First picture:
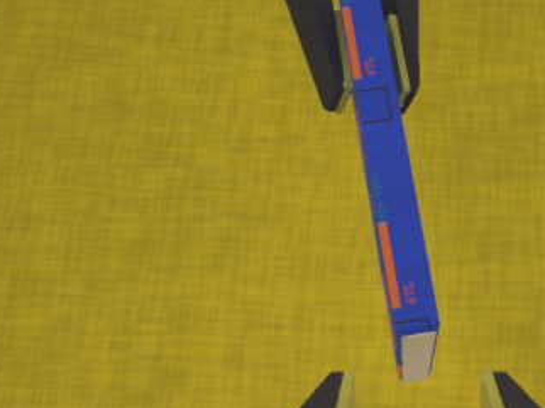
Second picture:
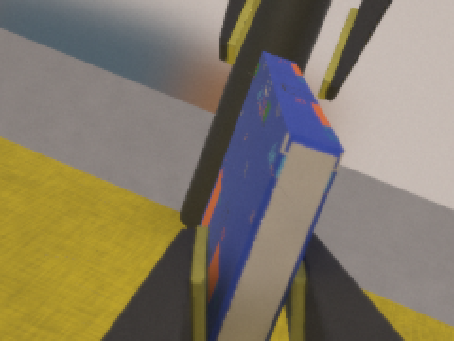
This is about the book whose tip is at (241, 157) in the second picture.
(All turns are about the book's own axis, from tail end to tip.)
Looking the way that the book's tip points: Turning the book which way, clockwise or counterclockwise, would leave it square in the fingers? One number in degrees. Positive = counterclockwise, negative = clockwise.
19
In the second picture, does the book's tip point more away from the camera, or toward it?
away
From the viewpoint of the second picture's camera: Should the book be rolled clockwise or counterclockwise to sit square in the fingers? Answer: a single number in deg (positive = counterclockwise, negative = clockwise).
19
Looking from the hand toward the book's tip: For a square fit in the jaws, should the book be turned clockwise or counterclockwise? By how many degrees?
counterclockwise, 19°
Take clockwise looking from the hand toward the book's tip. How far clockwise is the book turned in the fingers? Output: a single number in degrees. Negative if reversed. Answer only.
19
